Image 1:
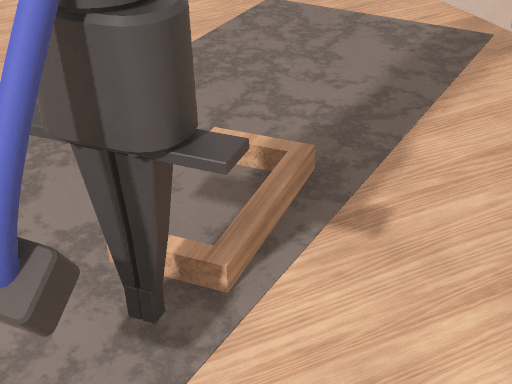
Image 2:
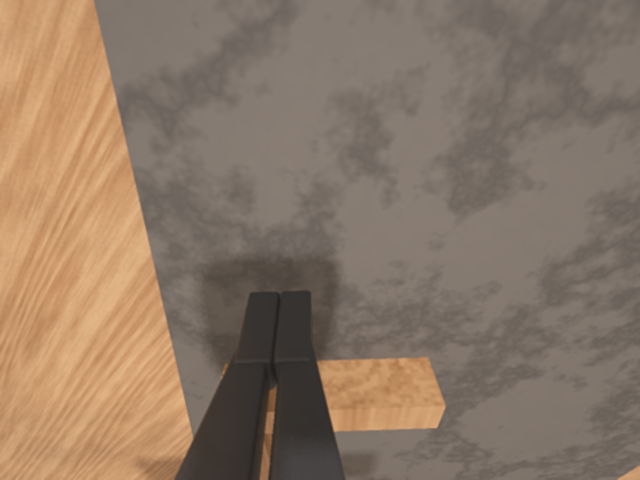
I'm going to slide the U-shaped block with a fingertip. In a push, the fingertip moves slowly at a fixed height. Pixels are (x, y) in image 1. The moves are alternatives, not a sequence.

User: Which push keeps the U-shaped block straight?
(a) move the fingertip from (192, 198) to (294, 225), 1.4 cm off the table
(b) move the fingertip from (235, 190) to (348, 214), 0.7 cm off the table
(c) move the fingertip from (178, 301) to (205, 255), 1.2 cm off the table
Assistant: (c)
